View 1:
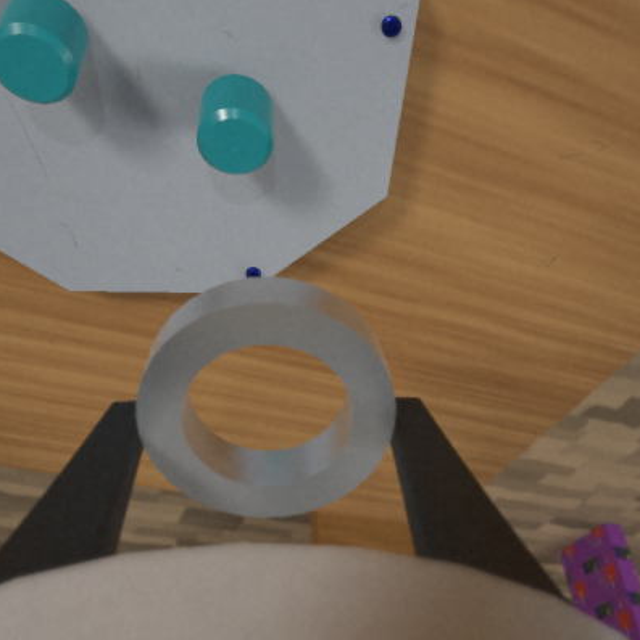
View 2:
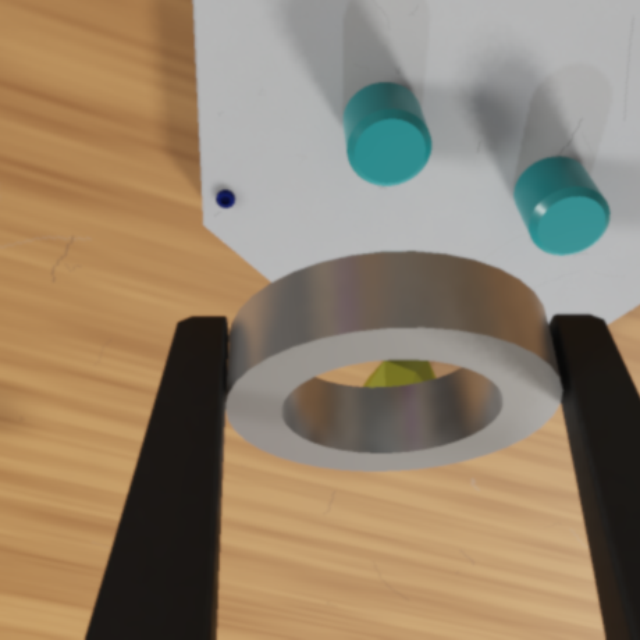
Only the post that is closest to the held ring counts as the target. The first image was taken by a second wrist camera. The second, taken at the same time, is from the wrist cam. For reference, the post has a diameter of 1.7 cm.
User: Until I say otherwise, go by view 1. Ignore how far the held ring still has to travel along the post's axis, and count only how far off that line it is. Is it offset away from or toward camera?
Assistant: Away

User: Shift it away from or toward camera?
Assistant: Toward

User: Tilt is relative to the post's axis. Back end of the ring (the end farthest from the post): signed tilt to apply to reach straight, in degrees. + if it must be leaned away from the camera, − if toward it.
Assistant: 21°

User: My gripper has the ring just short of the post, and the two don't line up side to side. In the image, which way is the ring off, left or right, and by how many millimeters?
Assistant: Right, 8 mm
